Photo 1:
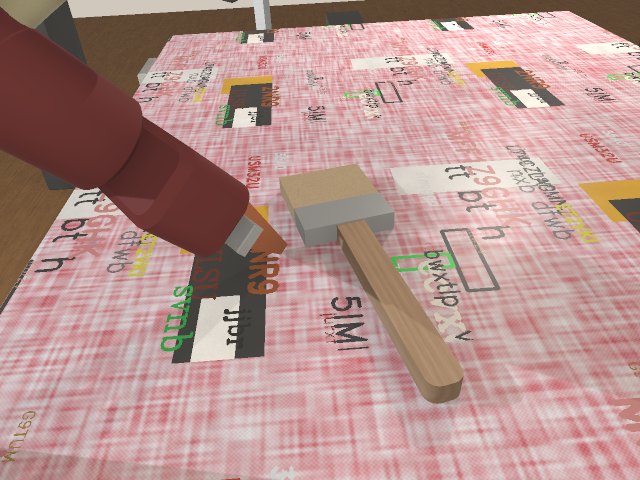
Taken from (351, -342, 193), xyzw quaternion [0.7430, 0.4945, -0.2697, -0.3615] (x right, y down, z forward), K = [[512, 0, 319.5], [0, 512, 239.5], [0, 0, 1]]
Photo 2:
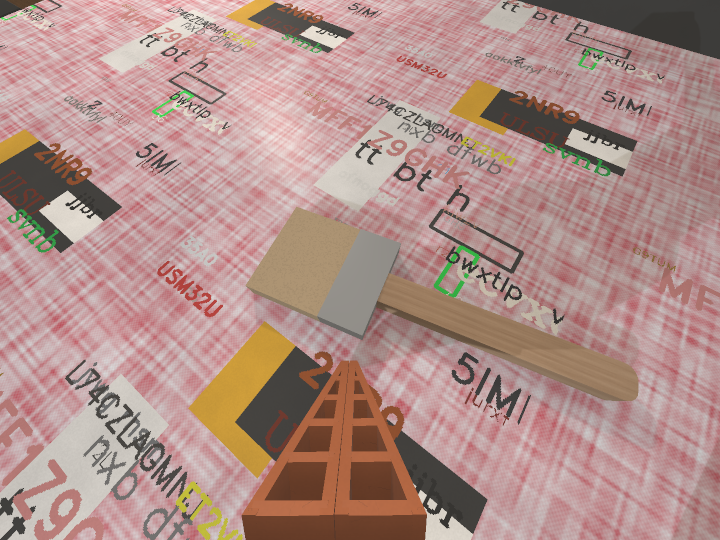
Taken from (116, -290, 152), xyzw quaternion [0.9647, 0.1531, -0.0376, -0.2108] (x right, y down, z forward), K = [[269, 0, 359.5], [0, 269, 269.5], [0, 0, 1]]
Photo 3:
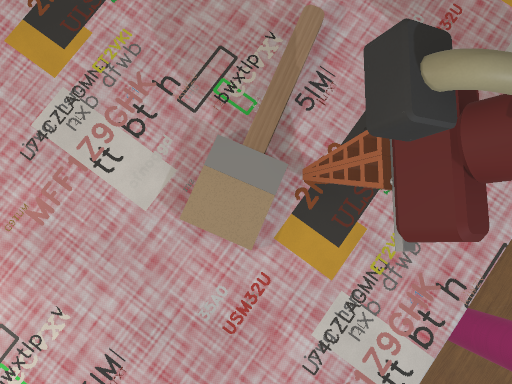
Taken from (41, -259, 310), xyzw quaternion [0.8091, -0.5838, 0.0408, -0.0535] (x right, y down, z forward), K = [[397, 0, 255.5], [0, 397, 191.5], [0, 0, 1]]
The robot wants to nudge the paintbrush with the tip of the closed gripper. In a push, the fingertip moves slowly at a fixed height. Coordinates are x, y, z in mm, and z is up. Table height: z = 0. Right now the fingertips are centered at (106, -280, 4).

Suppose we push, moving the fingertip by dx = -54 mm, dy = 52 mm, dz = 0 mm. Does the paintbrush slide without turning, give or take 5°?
No

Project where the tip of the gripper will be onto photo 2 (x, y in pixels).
(294, 254)

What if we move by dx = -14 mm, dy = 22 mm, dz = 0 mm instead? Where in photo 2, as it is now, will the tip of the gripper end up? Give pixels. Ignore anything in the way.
(339, 319)

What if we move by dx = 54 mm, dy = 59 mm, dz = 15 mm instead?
(482, 285)

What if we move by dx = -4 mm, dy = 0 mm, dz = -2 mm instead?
(342, 364)

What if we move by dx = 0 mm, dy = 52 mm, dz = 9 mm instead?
(378, 272)
